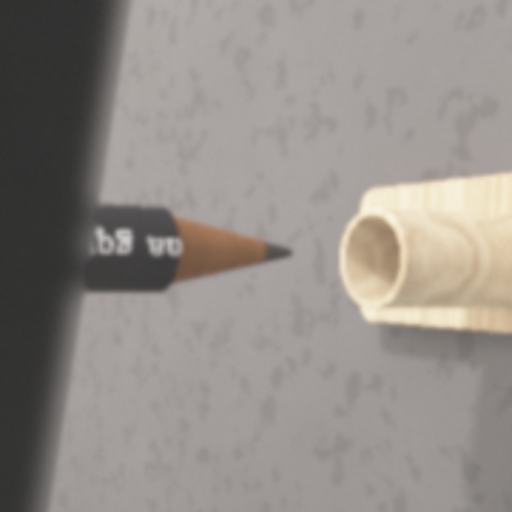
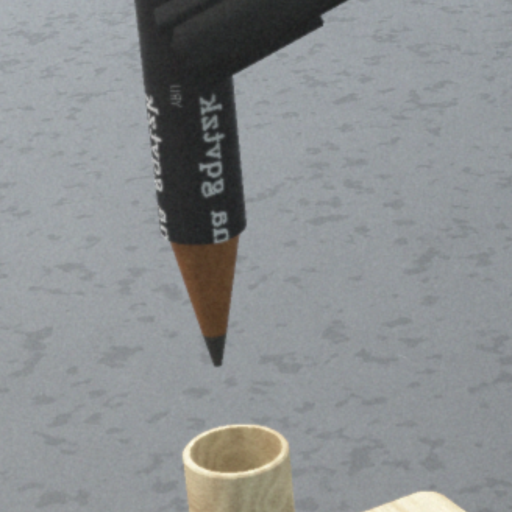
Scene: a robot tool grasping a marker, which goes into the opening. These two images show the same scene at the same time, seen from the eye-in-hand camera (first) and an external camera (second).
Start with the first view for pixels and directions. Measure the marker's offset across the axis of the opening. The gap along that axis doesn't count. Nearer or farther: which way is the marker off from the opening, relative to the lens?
Farther
